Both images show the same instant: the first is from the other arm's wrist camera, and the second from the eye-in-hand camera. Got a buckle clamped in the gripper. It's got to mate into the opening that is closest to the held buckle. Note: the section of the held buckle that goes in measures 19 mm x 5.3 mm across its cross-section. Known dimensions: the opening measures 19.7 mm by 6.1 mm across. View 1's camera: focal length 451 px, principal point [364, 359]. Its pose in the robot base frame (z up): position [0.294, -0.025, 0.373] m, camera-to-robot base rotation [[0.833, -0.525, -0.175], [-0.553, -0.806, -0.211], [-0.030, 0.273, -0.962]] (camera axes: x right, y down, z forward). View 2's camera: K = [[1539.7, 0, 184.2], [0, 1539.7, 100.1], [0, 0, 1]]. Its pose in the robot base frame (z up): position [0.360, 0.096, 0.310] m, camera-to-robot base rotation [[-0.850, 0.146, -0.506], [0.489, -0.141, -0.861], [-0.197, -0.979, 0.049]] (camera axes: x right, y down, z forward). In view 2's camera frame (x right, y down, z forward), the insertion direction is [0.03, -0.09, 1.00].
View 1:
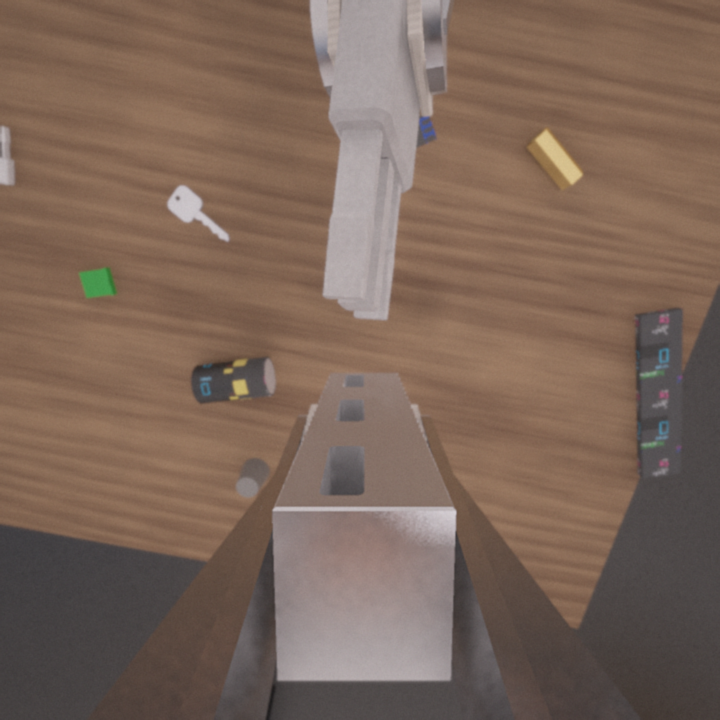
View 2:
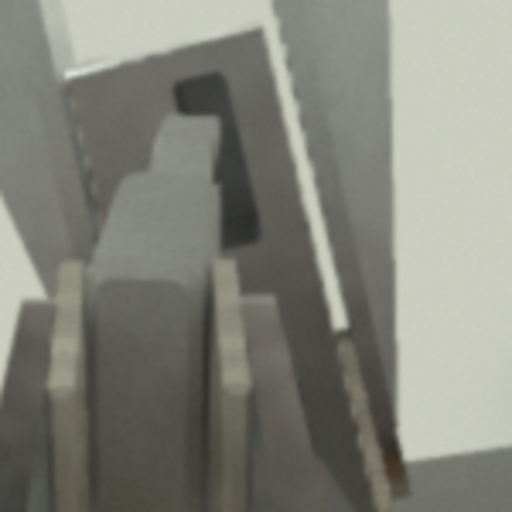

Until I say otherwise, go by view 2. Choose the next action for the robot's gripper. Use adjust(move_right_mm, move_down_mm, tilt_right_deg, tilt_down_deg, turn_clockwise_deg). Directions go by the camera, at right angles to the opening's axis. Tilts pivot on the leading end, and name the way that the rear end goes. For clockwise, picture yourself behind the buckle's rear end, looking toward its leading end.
adjust(2.2, -0.4, 3, -13, -15)
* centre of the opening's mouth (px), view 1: [344, 467]
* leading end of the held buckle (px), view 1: [358, 309]
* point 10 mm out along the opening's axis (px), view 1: [344, 404]
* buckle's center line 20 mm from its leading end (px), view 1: [373, 177]
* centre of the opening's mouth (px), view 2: [217, 162]
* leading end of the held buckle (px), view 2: [192, 199]
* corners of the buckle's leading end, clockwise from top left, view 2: [165, 114], [221, 116], [218, 282], [164, 280]
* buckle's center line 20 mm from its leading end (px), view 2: [171, 288]
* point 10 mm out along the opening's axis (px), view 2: [216, 174]
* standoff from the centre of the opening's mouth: 24.3 mm
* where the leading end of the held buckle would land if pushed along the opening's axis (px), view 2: [198, 165]
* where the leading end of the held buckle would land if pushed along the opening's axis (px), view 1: [358, 467]
